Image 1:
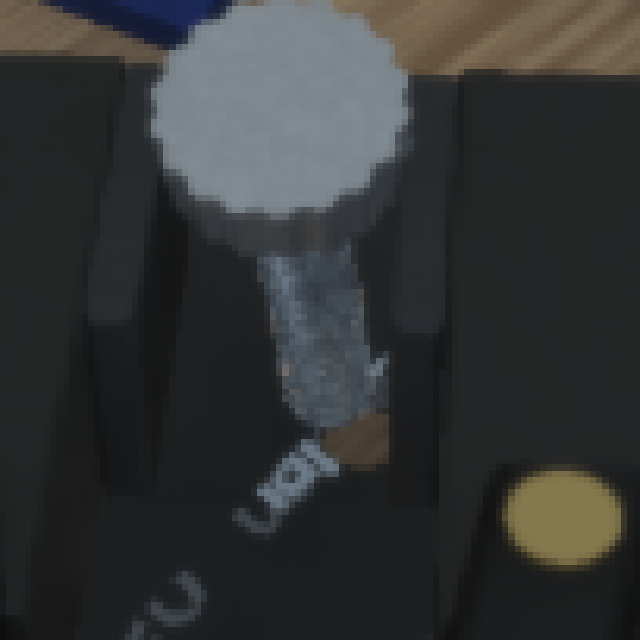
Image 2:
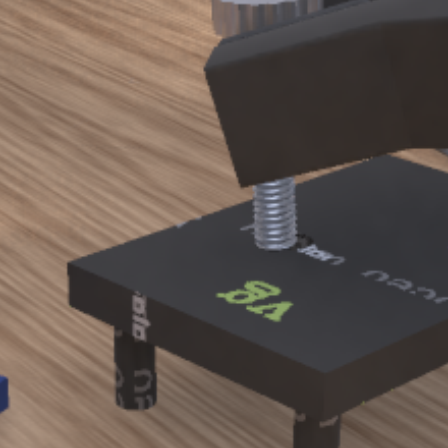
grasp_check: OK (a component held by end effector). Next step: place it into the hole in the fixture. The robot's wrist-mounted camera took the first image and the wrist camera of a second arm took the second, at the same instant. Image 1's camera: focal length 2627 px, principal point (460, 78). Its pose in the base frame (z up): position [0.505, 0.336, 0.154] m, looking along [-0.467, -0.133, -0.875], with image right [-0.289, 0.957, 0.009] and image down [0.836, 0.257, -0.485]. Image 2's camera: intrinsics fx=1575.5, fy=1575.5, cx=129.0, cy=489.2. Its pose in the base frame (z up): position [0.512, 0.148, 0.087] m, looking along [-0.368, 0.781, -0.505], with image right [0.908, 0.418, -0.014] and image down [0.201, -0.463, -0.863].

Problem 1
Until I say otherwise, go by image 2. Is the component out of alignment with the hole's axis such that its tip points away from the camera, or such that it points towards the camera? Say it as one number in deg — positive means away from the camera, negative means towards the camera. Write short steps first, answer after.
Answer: If it were straight, the component would be seen about 69° from end-on
It's seen about 66° from end-on
Its back end leans 69 - 66 = 3° towards the camera, so its tip points away from the camera
Final answer: 3
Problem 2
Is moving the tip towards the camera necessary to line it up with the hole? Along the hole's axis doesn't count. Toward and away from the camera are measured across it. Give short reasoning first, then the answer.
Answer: Image 2: tip at (275, 243), hole at (290, 240)
Image 1: tip at (330, 390), hole at (364, 420)
Let g be the gap along the axis, d the offset away from image 2's camera, and s the offset to the right in image 2
s ≈ -1.7 mm
In image 2 it looks -0.4 mm out along the axis: 0.93 g + 0.36 d = -0.4
In image 1 it looks -1.8 mm across the axis (right is positive): 1.0 d - 0.03 s = -1.8
Solving: g = 0.3 mm, d = -1.9 mm
Final answer: no
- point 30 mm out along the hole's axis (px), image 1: (349, 173)
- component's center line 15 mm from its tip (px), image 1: (307, 259)
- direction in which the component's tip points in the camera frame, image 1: [0.04, 0.54, 0.84]
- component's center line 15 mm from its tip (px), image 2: (271, 120)
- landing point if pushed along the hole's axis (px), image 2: (275, 246)
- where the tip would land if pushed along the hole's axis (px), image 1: (330, 393)
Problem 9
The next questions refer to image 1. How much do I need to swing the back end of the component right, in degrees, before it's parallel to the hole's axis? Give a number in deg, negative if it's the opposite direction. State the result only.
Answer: 2
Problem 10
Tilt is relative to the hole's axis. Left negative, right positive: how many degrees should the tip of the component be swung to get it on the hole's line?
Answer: -2°
